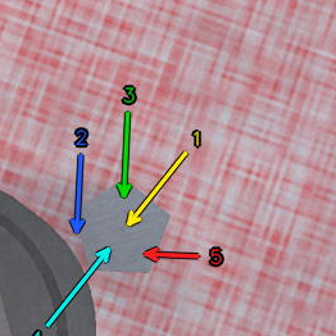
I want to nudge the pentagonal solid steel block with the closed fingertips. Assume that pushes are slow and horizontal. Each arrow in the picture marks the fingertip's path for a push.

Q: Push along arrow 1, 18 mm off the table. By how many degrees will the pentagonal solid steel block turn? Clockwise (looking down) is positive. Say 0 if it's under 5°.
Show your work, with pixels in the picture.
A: The push goes from (185, 153) to (129, 223).
In the picture, it goes mostly down.
The center of mass is at (121, 231).
The push's line passes through the center of mass.
Pushing down, through the center of mass, slides it with almost no turn.
Answer: 0
